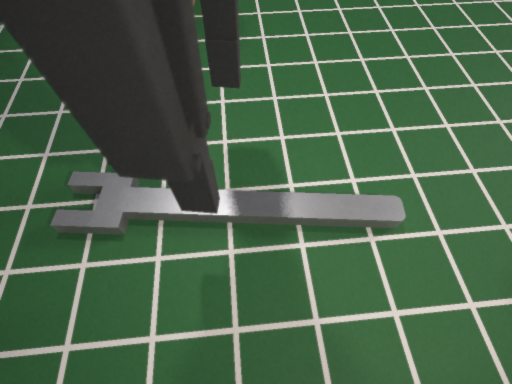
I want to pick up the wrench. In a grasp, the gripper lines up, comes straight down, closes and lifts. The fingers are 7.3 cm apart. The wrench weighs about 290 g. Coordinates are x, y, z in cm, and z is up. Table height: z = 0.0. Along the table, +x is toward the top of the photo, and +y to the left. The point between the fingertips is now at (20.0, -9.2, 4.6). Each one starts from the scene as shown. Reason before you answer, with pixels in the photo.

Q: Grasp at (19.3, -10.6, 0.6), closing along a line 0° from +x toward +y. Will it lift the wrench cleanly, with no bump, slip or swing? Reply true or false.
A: Open fingertips: (245, 143) and (243, 244)
Their height above the table: 0.6 cm
Way in: clear.
The fingers overlap it by 0.4 cm from their tips.
Width at the pads: 1.7 cm
Once gripped, the pads press on it head-on.
Weight: about 290 g
Center of mass: (216, 206), 1.7 cm horizontally from the middle of where it's gripped
The pads can hold that.
Answer: true

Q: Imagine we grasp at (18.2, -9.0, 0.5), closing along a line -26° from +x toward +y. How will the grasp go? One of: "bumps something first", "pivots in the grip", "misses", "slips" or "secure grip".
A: Open fingertips: (184, 257) and (245, 160)
Their height above the table: 0.5 cm
Way in: clear.
The fingers overlap it by 0.5 cm from their tips.
Width at the pads: 2.4 cm
Once gripped, the pads press on it head-on.
Weight: about 290 g
Center of mass: (216, 206), 0.0 cm horizontally from the middle of where it's gripped
The pads can hold that.
Answer: secure grip
